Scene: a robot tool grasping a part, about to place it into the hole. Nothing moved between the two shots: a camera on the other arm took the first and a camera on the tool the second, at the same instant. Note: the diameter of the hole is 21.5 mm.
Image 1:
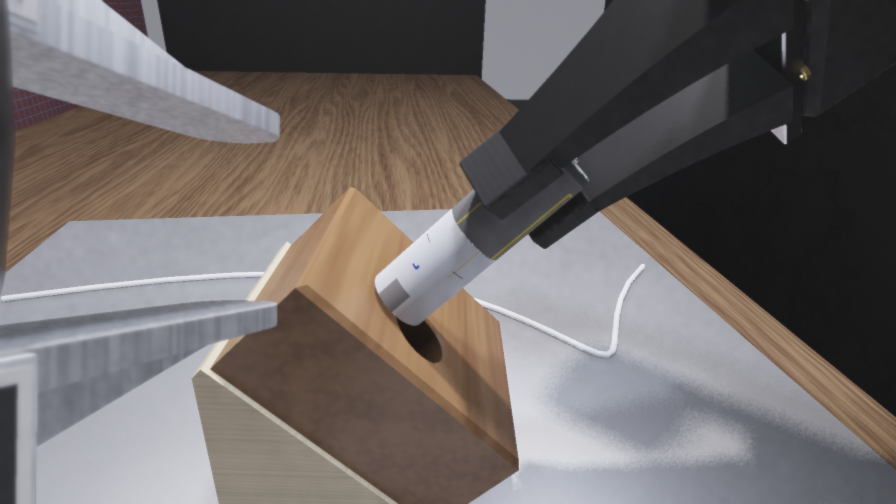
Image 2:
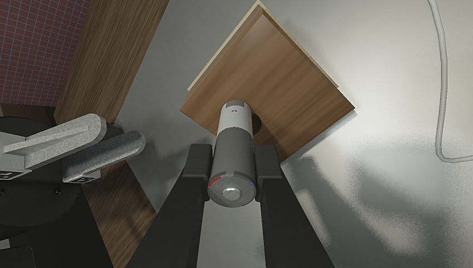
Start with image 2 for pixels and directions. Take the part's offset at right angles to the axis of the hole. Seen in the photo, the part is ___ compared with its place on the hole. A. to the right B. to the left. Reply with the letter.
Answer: B

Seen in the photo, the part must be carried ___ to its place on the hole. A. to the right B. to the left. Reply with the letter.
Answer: A

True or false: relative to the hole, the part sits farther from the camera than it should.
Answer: False
